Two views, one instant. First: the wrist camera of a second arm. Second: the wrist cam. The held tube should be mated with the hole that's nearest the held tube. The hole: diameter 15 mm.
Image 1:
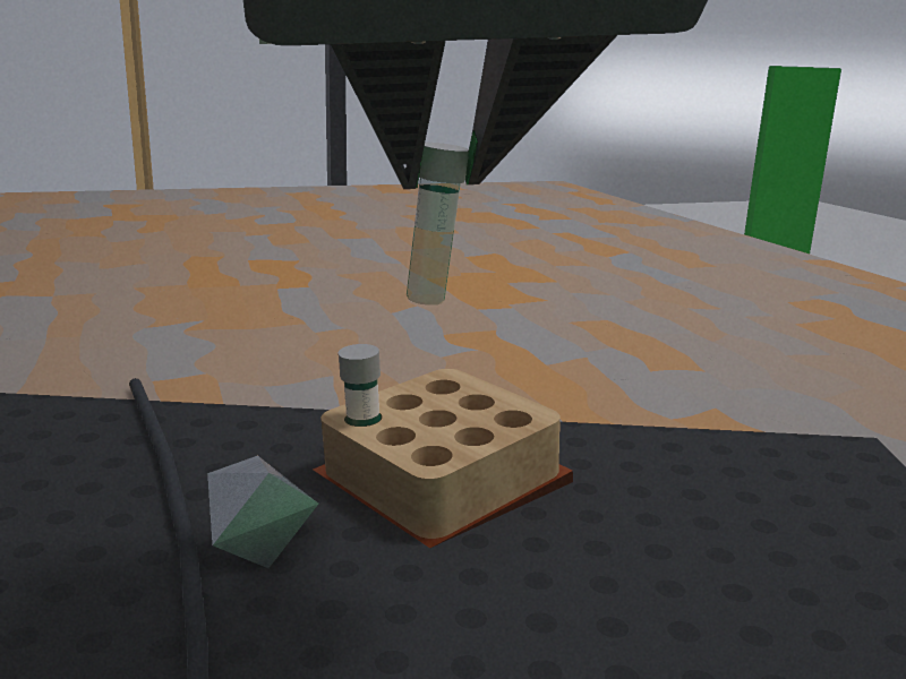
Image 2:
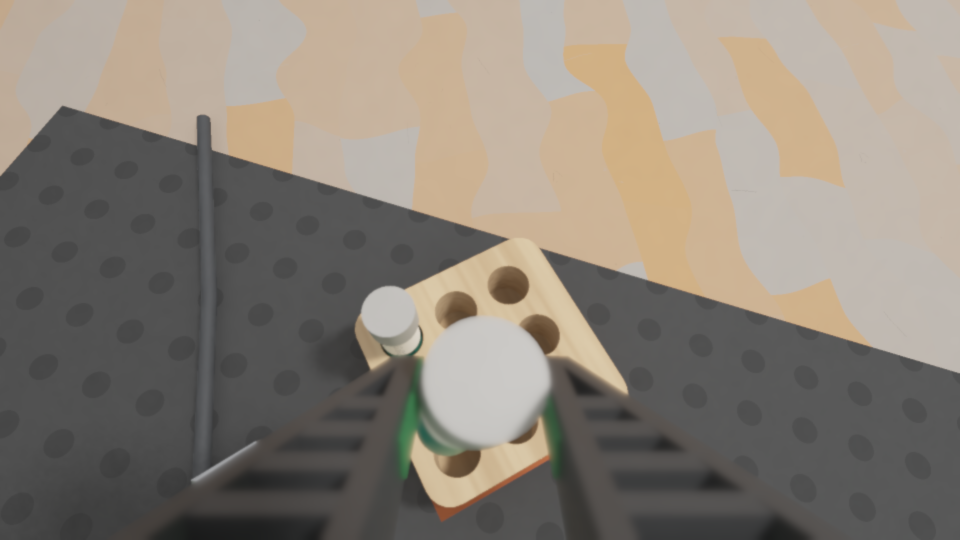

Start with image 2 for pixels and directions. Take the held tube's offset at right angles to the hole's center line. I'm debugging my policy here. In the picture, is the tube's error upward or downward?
Upward
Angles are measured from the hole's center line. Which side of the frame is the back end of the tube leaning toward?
Right
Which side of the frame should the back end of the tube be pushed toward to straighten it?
Left
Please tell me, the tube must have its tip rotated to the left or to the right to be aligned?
To the right.
